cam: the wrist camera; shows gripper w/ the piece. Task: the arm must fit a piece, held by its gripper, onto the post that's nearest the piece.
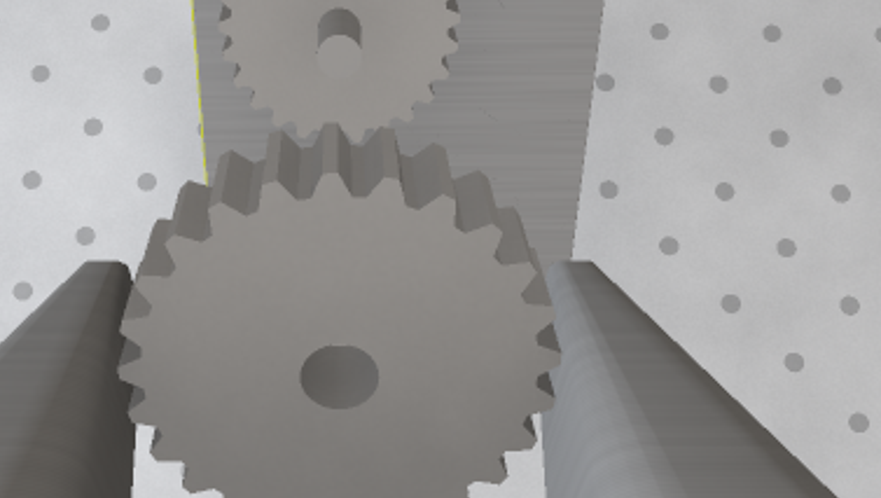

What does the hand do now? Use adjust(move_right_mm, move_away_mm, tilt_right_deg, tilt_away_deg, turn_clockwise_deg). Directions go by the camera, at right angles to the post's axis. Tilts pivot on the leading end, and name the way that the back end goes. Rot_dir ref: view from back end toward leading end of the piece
adjust(0.1, -0.1, 0, 0, 0)
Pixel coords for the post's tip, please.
[339, 57]
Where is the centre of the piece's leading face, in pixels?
[339, 315]
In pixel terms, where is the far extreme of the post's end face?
[339, 78]
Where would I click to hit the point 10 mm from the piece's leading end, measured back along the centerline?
[339, 364]
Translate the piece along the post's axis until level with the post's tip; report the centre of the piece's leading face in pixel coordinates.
[338, 57]
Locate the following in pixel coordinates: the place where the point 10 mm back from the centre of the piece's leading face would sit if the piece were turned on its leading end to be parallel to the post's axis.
[339, 364]
